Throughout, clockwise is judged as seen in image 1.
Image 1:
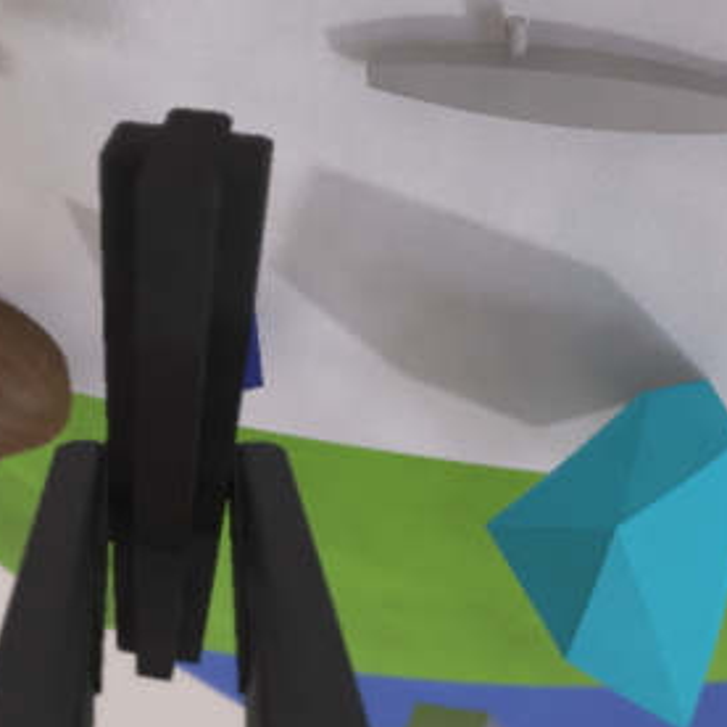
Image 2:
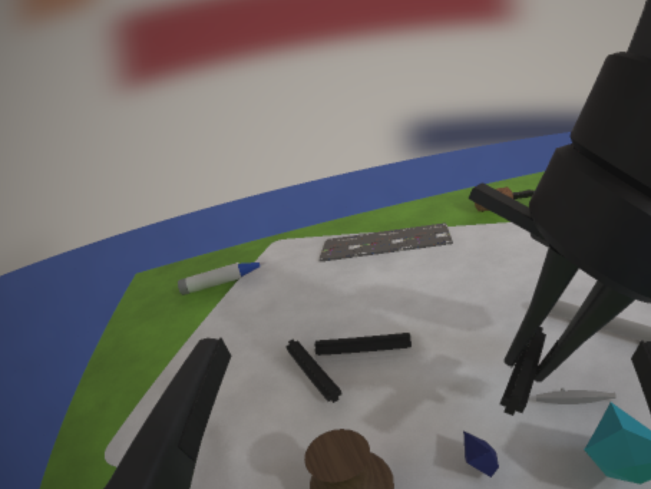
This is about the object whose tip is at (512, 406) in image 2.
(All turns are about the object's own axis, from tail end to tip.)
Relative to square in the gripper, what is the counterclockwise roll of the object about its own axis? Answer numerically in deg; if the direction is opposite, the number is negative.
-10.2

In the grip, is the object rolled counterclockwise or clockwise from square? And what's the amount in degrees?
Clockwise, 10.2 deg

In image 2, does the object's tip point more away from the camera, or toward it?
Toward
